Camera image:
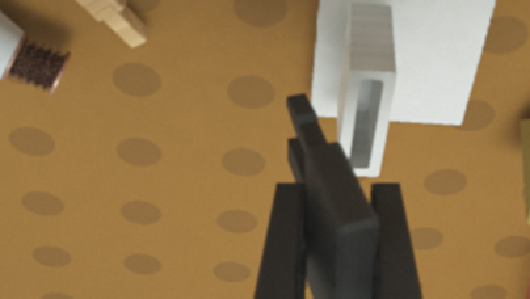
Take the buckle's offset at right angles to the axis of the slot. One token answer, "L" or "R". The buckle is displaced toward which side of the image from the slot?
L
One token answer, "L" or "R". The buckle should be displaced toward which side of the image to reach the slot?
R
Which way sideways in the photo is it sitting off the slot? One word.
left
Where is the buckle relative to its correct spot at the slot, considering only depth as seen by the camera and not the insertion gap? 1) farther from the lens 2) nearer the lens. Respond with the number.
2
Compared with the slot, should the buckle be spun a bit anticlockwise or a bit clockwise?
clockwise
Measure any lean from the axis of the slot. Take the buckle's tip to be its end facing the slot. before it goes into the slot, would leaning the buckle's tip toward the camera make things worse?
no
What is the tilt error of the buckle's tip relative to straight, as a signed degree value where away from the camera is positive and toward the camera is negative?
+10.0°
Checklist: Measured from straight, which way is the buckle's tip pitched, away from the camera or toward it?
The tip is pitched 10.0° away from the camera.
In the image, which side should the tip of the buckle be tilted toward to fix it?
Right
